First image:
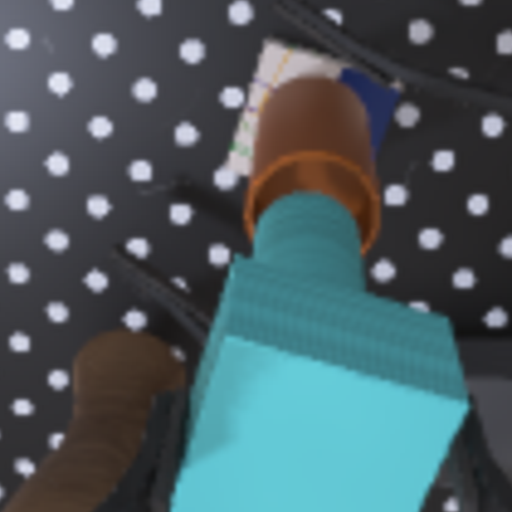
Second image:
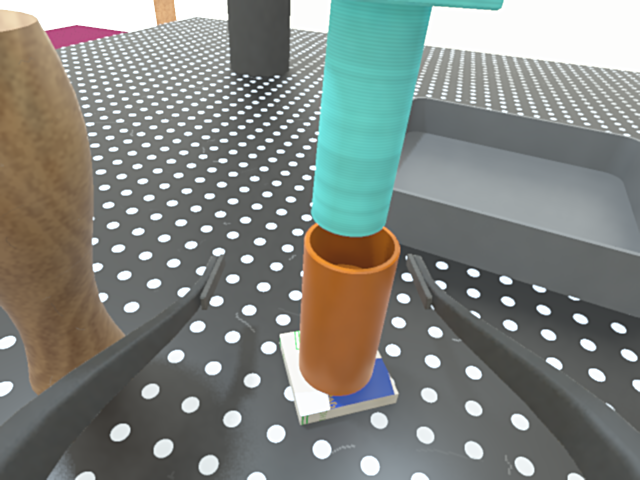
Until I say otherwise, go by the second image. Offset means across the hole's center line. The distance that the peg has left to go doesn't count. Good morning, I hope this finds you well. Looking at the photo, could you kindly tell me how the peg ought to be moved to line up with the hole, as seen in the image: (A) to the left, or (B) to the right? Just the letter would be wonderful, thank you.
B
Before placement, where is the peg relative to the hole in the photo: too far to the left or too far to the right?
It's too far to the left.
